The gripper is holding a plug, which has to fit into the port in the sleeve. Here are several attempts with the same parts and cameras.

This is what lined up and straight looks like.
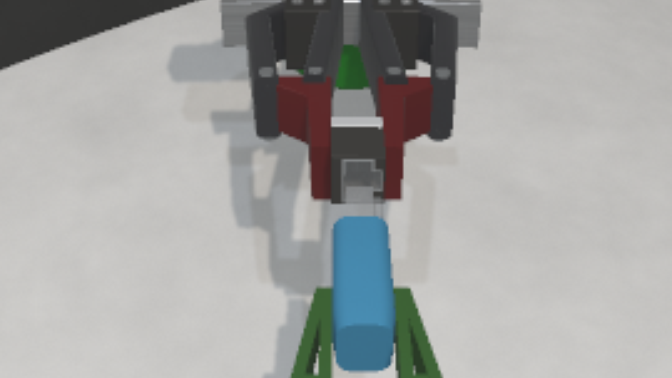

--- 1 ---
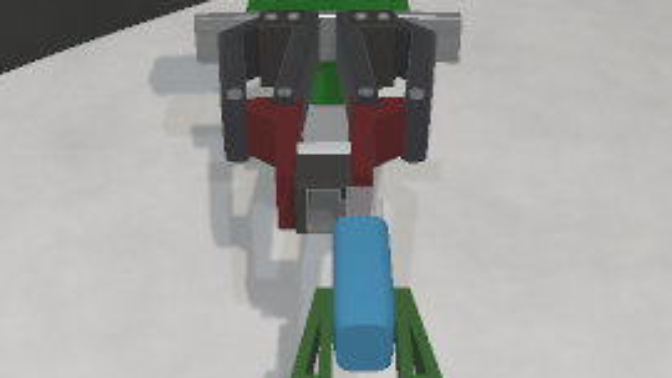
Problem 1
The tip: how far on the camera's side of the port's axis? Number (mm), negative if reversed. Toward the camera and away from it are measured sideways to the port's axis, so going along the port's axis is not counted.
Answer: 1.9
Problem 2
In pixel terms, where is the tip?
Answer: [359, 204]
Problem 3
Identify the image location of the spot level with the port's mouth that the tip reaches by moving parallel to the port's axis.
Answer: [358, 204]
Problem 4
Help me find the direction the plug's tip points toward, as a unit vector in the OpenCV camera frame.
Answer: [0.00, -0.67, 0.74]

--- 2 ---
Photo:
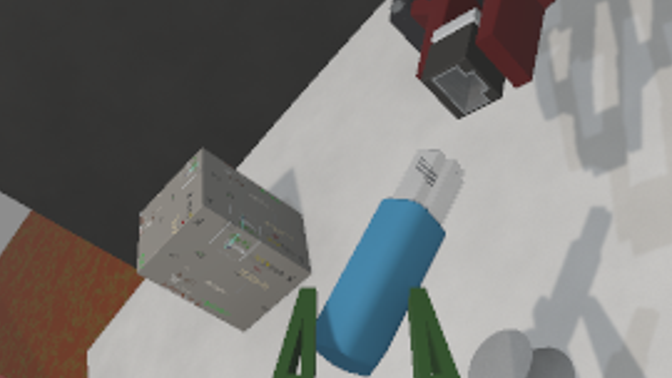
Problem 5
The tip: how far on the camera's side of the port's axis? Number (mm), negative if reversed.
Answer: -5.0
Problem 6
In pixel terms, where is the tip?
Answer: [441, 164]
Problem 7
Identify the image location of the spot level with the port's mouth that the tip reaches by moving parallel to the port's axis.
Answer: [455, 104]
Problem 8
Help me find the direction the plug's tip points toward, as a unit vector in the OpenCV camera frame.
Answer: [0.46, -0.85, 0.25]

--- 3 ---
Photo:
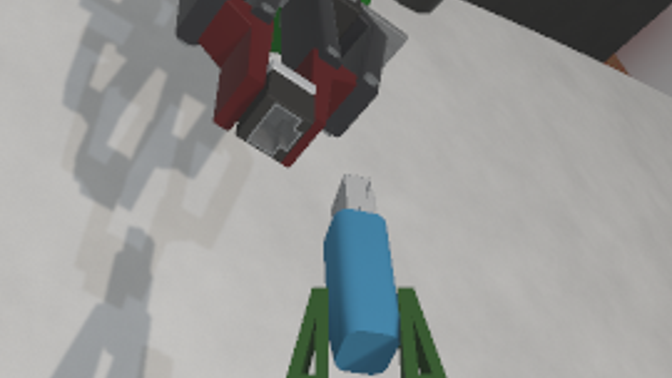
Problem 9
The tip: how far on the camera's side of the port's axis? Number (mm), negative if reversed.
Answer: -10.3
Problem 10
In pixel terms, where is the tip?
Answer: [350, 193]
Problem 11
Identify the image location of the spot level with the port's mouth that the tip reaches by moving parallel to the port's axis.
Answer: [349, 167]
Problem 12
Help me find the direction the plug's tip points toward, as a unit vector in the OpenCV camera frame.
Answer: [-0.05, -0.74, 0.67]

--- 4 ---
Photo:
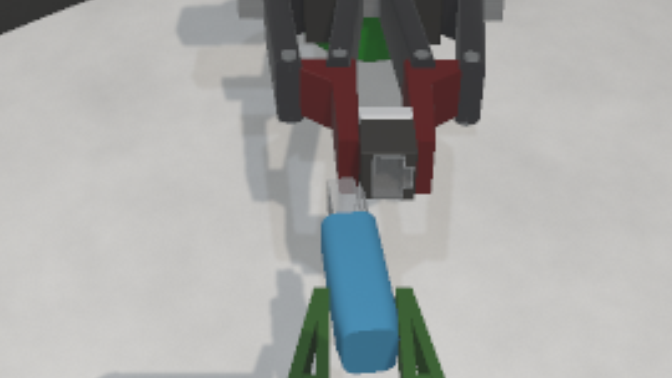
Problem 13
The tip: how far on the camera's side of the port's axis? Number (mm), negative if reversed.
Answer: -1.5
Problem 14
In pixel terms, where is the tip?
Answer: [340, 196]
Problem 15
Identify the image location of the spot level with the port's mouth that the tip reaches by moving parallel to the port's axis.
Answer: [340, 183]
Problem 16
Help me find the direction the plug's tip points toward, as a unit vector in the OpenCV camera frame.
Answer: [-0.11, -0.72, 0.69]

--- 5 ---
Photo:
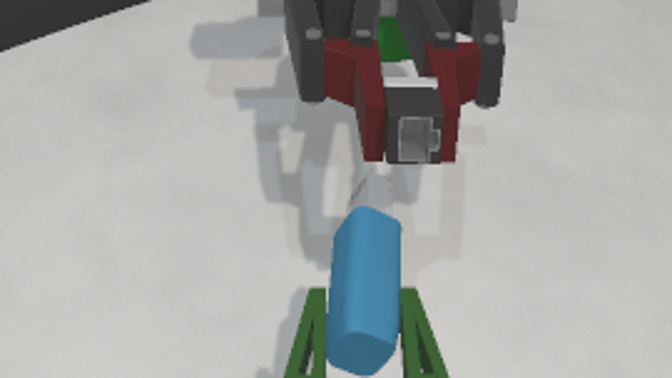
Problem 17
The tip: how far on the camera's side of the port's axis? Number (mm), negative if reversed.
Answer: -6.0
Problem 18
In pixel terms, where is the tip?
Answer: [369, 190]
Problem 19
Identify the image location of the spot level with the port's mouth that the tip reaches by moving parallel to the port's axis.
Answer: [368, 164]
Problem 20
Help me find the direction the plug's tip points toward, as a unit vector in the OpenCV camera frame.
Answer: [0.06, -0.76, 0.65]
